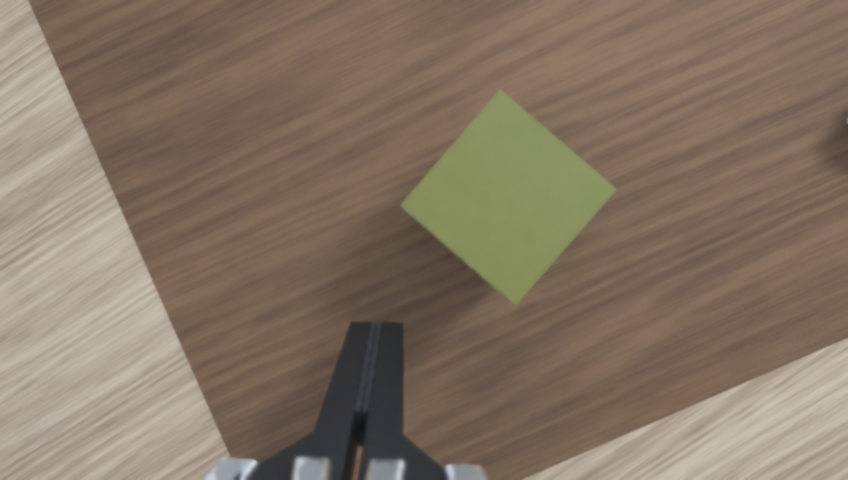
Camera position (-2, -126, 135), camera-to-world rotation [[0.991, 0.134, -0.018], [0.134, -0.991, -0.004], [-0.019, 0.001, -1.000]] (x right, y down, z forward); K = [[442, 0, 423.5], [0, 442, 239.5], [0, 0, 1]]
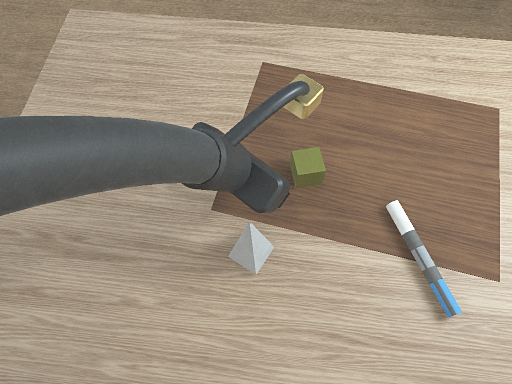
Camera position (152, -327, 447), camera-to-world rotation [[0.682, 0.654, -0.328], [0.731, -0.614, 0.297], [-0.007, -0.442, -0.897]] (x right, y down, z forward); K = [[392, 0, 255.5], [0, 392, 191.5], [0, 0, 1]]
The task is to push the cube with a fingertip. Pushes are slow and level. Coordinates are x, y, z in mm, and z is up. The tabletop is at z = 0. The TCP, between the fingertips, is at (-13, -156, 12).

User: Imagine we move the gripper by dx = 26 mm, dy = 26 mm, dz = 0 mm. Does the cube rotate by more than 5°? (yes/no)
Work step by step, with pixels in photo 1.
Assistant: The push goes from (377, 339) to (482, 261).
In photo 1, it goes mostly right.
The center of mass is at (496, 203).
The push's line passes below the center of mass.
Pushing right, below the center of mass, turns it counterclockwise.
Answer: yes
